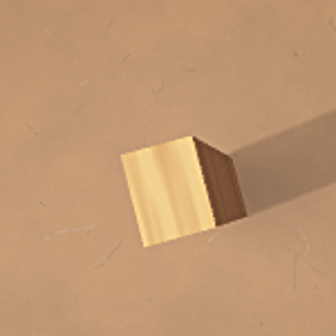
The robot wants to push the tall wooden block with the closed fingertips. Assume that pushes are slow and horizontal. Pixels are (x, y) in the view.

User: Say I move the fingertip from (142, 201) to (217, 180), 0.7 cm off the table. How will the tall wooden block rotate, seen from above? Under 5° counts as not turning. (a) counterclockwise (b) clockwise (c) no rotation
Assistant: b
